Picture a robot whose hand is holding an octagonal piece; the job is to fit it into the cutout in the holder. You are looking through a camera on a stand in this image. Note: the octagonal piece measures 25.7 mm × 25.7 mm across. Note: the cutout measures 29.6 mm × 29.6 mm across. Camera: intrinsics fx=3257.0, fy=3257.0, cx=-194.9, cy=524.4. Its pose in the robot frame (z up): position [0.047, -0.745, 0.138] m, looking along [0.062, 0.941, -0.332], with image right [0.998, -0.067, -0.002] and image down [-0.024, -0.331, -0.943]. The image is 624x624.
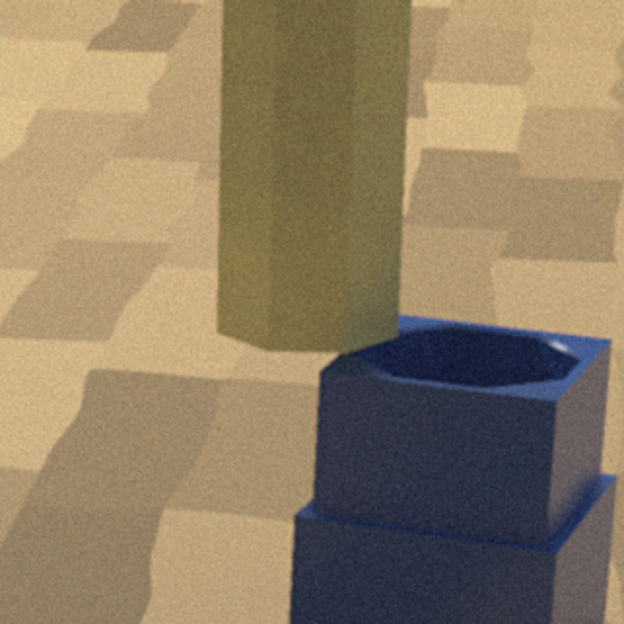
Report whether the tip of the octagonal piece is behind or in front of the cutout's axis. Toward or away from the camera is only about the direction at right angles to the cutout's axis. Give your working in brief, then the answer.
Tip at (307, 322), cutout at (468, 354)
Gap along the axis ≈ 2.6 mm
Pushed straight in, it lands at (306, 339)
Its miss has a component of 7.4 px away from the viewer
Scale that way ≈ 1.93 px/mm
Offset = 7.4 / 1.93 = 3.8 mm
Answer: Behind

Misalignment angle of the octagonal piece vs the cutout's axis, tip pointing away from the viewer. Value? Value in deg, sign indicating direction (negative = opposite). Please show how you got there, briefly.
If it were straight, the octagonal piece would be seen about 74° from end-on
It's seen about 71° from end-on
Its rear end leans 74 - 71 = 3° toward the viewer, so its tip points away from the viewer
Answer: 3

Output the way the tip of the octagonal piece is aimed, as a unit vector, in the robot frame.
[0.03, 0.06, -1.00]

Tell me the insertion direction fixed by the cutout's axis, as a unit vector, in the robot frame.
[0.00, 0.00, -1.00]

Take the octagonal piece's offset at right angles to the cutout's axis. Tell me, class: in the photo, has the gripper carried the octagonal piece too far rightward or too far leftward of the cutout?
It has carried it too far leftward.

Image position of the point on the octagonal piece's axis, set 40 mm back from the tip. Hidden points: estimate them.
(315, 51)

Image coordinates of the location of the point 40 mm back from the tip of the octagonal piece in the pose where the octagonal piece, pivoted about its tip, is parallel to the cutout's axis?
(321, 47)
